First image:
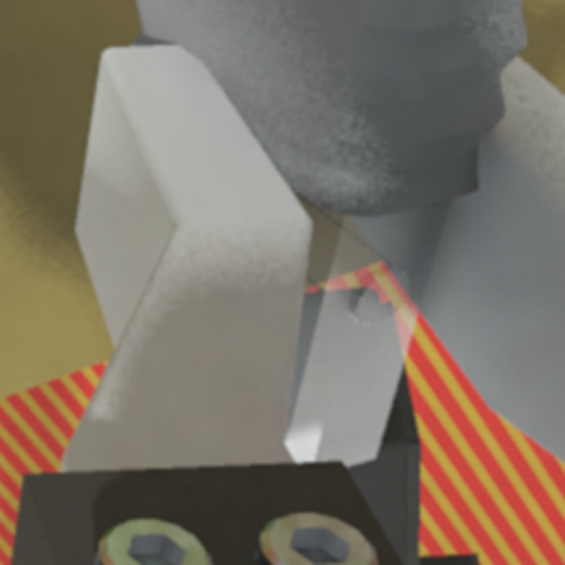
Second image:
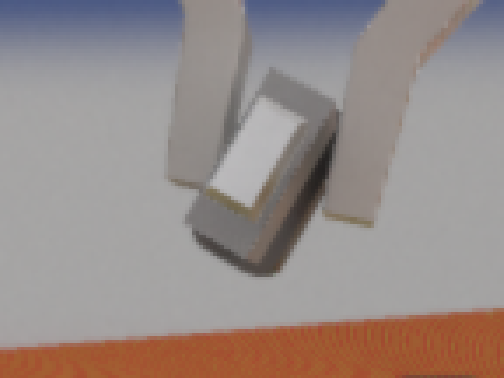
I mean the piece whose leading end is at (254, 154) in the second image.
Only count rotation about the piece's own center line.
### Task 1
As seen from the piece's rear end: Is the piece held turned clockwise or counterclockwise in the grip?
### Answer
Counterclockwise
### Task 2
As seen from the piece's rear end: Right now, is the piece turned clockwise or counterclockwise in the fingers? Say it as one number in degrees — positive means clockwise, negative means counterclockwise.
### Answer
-18
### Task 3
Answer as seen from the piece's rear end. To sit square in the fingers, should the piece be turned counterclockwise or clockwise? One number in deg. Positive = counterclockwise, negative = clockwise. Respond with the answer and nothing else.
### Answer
-18
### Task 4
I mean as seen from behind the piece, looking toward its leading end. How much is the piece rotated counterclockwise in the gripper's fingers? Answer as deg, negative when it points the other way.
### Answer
18
